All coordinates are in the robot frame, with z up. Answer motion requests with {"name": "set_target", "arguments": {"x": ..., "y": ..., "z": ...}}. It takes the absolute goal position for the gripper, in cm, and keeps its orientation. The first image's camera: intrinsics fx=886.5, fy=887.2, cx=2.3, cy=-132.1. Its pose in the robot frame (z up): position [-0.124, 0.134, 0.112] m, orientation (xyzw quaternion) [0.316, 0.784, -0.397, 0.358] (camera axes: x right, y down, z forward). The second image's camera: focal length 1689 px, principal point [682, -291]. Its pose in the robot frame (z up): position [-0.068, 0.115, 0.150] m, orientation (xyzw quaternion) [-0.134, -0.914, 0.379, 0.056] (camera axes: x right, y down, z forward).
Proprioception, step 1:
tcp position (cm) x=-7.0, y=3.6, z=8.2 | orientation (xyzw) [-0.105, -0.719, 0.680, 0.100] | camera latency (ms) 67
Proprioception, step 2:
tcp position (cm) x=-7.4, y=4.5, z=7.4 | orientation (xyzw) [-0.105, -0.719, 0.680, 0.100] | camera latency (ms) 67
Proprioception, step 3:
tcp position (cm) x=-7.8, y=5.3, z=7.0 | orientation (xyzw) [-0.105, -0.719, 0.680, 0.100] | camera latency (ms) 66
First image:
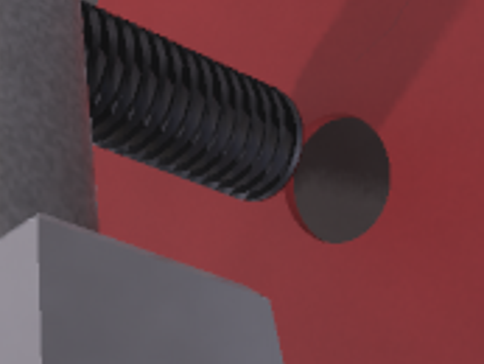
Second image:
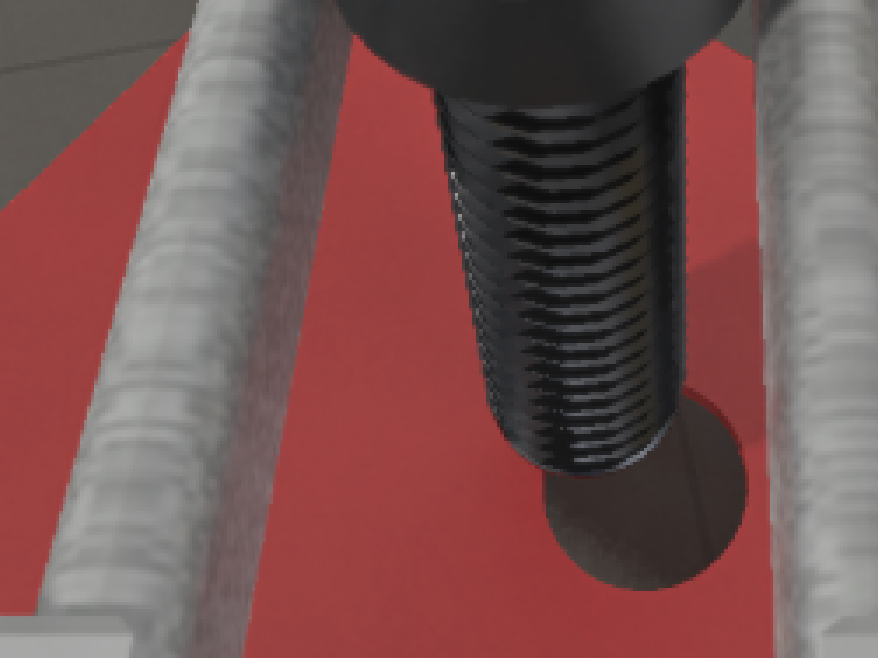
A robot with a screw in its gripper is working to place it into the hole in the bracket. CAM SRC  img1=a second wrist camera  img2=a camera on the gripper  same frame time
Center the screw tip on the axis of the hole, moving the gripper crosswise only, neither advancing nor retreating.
{"name": "set_target", "arguments": {"x": -8.1, "y": 5.9, "z": 7.0}}
